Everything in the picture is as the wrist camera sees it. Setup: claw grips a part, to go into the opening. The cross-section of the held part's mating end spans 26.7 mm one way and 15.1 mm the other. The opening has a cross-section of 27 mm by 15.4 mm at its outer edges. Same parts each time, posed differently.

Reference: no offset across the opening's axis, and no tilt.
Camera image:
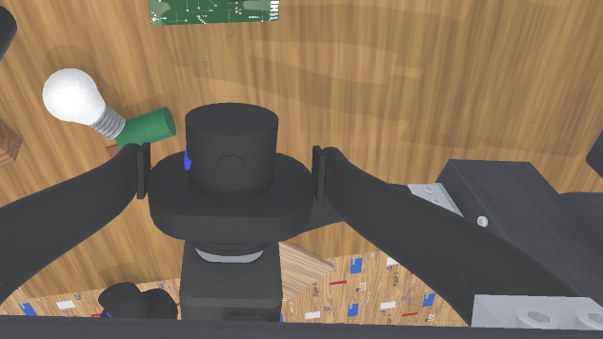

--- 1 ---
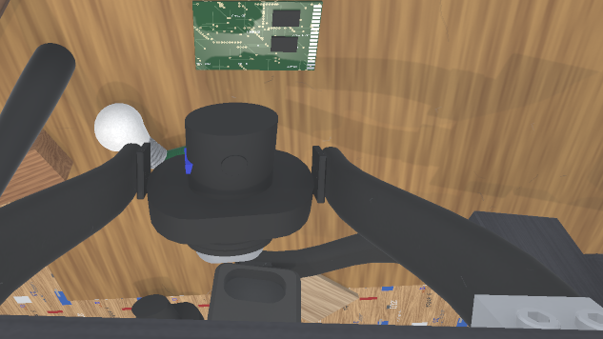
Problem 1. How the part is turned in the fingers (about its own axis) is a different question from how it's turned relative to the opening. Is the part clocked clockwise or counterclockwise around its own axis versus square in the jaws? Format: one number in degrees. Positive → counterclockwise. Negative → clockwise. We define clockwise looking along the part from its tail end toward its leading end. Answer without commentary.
7

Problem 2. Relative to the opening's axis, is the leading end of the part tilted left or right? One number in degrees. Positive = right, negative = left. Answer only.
0

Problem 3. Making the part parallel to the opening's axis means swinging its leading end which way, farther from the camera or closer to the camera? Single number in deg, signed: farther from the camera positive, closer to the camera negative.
0

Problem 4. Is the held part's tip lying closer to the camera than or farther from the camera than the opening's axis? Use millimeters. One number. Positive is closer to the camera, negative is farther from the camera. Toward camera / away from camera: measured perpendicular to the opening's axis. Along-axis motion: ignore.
2.1

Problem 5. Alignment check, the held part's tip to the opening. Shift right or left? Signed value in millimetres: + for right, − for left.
10.9
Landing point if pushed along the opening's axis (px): [228, 287]
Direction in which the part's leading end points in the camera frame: [0.00, 0.80, 0.60]

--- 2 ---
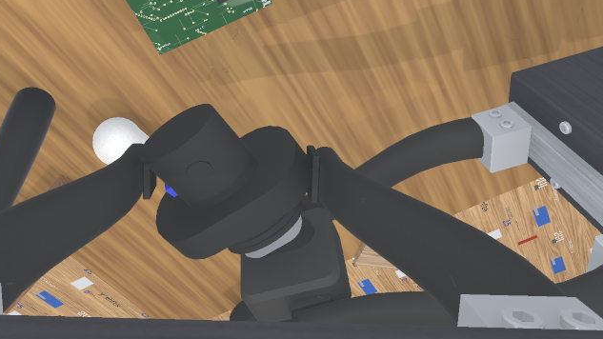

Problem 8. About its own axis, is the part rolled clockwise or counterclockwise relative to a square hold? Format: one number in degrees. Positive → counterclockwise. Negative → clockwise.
12

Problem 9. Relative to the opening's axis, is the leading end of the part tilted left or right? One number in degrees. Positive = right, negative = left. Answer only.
10

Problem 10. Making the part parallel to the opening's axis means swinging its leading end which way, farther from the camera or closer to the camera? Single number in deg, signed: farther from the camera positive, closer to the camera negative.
-1

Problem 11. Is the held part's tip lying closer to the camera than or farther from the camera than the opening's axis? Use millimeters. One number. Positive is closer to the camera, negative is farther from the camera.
-0.9

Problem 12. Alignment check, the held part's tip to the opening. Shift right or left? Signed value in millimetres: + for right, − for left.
2.4
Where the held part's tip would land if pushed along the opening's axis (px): [275, 238]
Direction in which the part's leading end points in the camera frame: [0.55, 0.65, 0.53]

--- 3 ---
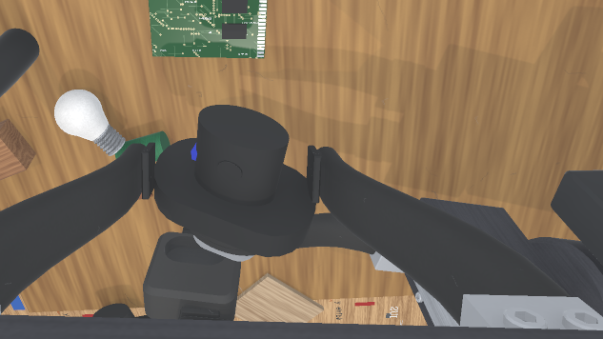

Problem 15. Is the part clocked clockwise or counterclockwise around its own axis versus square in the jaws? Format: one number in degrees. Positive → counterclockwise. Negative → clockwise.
-20

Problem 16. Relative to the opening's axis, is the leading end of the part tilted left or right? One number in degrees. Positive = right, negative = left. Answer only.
-4

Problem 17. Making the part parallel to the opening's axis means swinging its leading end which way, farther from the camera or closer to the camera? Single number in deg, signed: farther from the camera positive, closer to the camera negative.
-13

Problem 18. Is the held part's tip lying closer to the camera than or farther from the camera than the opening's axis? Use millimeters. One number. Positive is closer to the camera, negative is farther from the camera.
10.8

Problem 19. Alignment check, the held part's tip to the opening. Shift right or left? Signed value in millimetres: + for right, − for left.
-12.3
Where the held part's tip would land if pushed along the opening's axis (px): [224, 269]
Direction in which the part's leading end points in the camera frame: [-0.08, 0.73, 0.67]

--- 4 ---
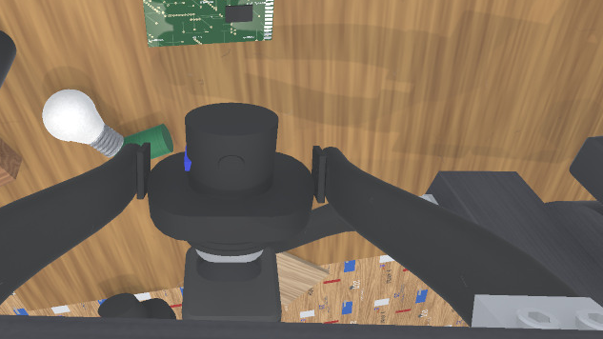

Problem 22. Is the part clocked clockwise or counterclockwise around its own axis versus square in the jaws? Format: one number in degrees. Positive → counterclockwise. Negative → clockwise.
1

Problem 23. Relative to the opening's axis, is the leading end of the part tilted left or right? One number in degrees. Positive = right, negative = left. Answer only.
0

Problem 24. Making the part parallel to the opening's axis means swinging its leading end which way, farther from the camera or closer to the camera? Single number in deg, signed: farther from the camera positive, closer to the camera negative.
0

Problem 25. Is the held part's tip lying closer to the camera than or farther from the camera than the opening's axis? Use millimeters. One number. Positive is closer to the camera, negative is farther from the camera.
-0.1

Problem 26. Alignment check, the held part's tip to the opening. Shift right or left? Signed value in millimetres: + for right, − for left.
0.0
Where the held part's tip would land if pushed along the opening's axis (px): [229, 264]
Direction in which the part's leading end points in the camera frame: [0.00, 0.80, 0.60]

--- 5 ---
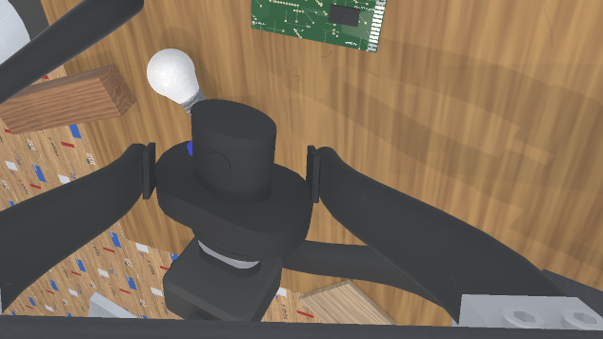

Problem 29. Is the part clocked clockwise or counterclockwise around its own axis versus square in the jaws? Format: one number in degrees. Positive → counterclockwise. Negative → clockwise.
-29

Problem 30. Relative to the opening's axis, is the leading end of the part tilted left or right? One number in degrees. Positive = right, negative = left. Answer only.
0

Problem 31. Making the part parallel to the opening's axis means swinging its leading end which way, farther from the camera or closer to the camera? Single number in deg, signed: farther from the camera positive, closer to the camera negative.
0

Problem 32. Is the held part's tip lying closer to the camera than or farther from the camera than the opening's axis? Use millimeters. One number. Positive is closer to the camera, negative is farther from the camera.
0.0

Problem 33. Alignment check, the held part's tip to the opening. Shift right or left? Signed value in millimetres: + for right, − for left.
0.0
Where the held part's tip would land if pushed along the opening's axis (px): [230, 254]
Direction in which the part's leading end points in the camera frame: [0.00, 0.80, 0.60]

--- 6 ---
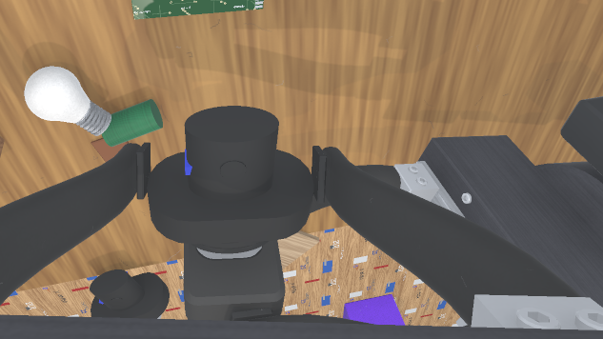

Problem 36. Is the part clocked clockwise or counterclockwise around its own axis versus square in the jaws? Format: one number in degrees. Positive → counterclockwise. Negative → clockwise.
5

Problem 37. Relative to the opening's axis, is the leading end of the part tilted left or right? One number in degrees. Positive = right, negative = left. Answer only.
0

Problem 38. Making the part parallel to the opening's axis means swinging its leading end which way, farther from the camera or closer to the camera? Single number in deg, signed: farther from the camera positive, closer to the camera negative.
0

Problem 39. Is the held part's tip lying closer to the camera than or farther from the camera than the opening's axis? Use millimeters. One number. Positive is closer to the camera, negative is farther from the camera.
0.0

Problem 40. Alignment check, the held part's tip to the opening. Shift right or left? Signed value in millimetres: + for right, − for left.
0.0
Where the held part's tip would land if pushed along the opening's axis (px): [229, 242]
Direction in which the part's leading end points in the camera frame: [0.00, 0.76, 0.65]
